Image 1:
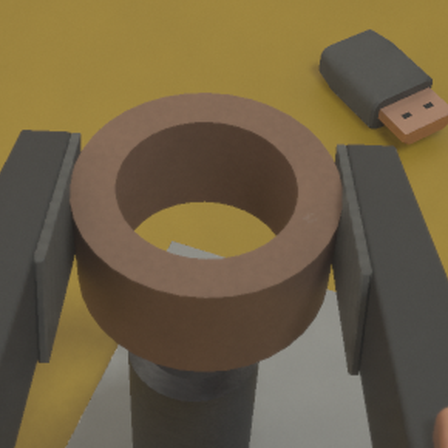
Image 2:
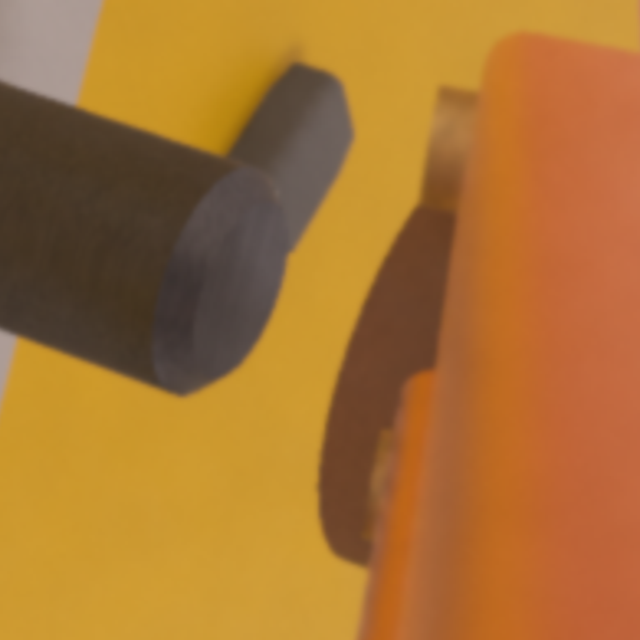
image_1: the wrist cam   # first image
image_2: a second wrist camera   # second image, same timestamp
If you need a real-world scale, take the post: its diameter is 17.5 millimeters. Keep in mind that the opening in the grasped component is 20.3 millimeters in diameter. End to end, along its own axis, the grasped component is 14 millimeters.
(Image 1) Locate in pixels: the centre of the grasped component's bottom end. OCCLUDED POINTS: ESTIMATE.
(203, 265)

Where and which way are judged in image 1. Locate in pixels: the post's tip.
(194, 334)

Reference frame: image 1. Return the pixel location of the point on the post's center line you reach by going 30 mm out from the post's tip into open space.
(200, 180)

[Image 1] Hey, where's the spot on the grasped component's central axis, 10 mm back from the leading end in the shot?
(206, 212)

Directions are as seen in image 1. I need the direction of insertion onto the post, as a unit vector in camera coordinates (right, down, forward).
[-0.05, 0.66, 0.75]

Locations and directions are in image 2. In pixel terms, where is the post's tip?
(243, 291)

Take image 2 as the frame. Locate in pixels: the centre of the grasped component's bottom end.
(417, 358)

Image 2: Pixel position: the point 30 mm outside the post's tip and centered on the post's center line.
(629, 429)

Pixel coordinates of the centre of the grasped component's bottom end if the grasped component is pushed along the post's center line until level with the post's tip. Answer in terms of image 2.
(247, 297)

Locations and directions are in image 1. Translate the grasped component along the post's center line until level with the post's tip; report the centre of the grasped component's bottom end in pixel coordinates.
(201, 329)

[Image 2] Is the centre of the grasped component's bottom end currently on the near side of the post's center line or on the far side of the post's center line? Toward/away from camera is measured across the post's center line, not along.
far side

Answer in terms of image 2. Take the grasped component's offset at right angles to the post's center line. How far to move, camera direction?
1.1 mm toward the camera.

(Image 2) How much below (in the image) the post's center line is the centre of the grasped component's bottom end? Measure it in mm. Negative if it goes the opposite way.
0.3
